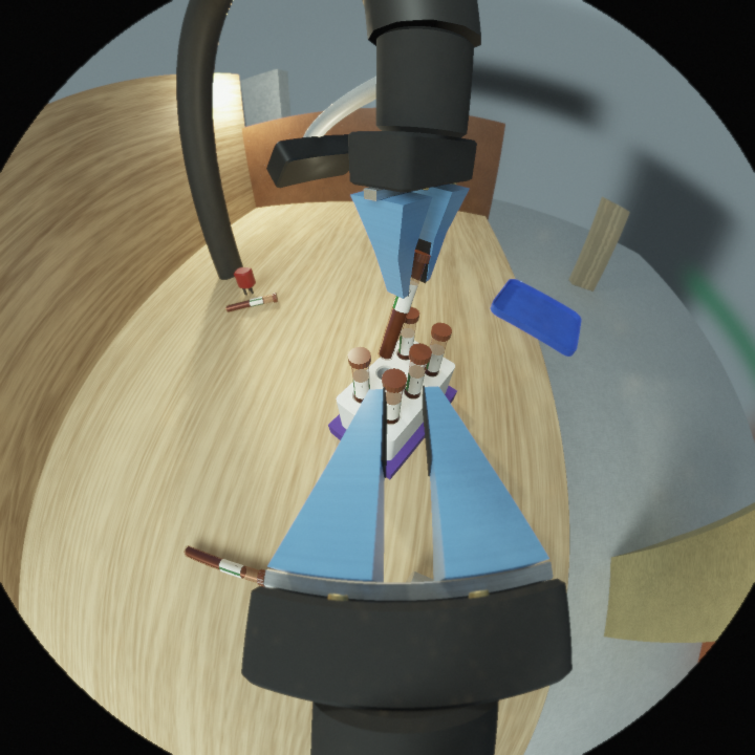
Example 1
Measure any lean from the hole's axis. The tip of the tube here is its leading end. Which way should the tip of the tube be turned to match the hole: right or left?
Right

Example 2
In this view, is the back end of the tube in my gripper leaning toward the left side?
No

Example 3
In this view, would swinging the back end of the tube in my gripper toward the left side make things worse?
No

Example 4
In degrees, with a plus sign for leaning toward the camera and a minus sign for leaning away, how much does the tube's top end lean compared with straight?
-16°

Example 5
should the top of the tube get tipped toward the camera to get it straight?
yes
